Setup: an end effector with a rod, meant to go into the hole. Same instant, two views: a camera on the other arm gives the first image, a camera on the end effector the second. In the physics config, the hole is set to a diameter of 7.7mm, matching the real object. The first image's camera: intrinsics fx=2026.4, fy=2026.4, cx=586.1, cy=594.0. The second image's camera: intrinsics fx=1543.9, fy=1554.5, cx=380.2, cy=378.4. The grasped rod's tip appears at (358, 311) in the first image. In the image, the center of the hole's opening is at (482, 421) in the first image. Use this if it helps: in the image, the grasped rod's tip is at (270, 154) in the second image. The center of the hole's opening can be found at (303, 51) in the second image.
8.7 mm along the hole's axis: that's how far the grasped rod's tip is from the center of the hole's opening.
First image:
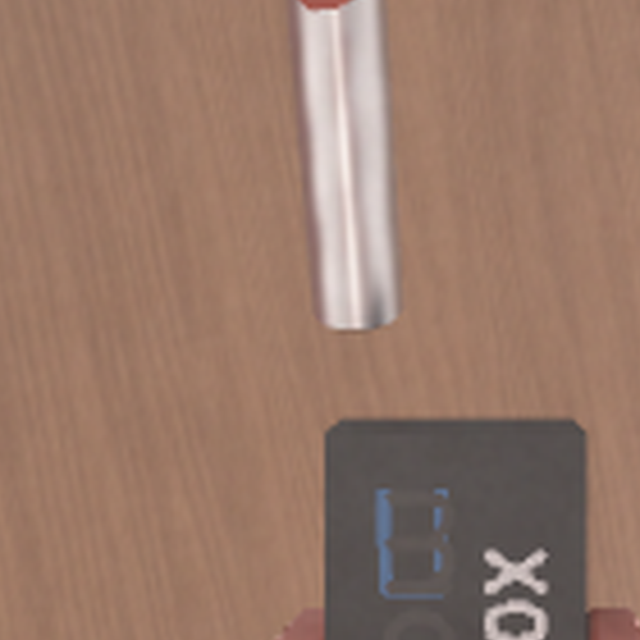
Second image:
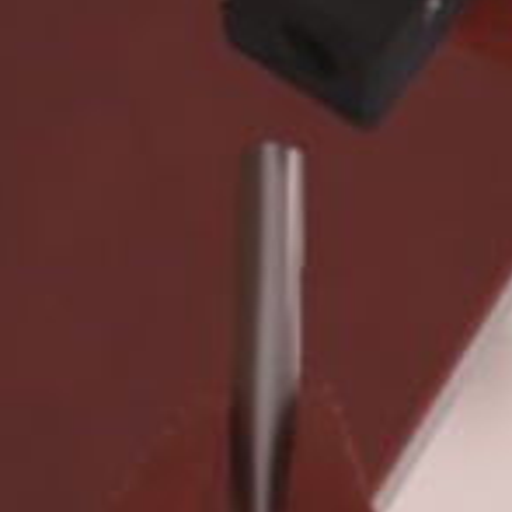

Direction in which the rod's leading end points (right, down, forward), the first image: [-0.01, 0.79, 0.61]
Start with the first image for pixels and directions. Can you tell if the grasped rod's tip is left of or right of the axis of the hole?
Left
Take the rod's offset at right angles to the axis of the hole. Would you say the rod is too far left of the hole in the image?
Yes
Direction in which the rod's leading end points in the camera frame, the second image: [0.00, -0.96, 0.27]
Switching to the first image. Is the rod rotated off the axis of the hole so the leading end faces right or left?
Right
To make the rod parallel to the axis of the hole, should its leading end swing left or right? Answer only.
Left
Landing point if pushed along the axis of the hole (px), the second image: (313, 97)
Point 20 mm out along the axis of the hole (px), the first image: (481, 171)
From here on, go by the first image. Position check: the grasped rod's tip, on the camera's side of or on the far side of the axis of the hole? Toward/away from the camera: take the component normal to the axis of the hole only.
Camera's side
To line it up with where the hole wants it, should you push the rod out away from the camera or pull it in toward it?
Push out
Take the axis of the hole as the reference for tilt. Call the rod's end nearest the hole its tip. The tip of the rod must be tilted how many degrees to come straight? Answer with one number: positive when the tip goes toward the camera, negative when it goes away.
+33.7°
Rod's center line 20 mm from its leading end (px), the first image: (341, 74)
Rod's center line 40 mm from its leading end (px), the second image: (262, 498)
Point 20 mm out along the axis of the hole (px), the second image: (197, 190)
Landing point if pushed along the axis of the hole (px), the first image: (359, 420)
